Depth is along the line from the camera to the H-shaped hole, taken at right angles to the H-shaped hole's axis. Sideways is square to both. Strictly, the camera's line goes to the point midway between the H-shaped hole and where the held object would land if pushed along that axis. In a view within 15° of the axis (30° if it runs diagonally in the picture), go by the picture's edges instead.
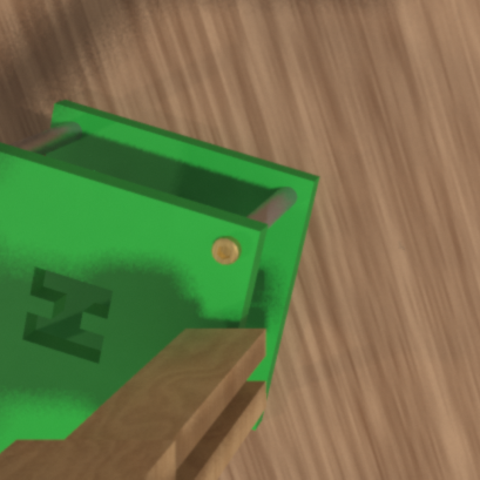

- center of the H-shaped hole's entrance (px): [67, 315]
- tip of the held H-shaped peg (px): [226, 367]
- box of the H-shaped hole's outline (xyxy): [23, 266, 111, 363]
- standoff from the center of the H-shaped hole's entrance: 3.6 mm
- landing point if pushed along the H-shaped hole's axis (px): [235, 357]

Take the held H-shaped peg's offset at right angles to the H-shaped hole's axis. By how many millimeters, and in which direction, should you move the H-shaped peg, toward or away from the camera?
20.7 mm away from the camera

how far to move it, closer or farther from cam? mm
farther, 20.7 mm

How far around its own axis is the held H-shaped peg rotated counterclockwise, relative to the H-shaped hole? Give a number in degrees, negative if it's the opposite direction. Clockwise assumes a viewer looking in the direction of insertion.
16

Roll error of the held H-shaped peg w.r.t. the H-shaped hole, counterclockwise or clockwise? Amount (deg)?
16° counterclockwise

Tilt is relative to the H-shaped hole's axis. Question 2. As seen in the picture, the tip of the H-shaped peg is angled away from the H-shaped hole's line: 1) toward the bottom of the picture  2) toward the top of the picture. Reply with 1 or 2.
1

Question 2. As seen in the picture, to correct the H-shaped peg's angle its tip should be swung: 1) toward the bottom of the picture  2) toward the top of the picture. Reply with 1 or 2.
2

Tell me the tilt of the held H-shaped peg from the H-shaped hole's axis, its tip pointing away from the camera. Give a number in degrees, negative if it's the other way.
9

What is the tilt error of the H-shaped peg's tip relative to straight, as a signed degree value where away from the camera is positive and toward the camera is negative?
+9°
